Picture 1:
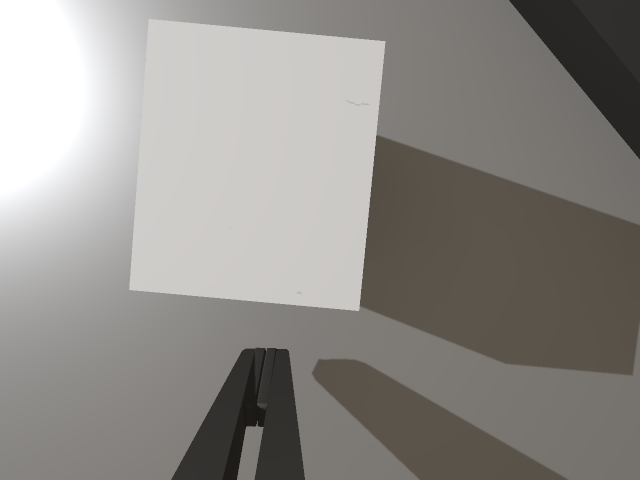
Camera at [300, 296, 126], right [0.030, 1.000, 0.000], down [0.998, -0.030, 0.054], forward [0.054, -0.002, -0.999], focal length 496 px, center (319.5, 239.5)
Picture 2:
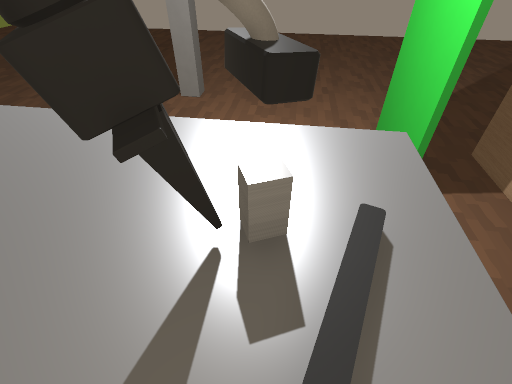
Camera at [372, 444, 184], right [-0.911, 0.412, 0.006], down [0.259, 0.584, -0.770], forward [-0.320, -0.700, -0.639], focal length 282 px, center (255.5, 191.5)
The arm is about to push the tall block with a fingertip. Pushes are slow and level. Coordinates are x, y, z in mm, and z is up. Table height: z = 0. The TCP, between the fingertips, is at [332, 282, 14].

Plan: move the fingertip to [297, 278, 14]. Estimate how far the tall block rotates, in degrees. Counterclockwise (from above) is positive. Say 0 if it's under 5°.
-16

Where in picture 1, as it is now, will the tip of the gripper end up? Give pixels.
[240, 201]

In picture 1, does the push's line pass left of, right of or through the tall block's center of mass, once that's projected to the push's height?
Left of it
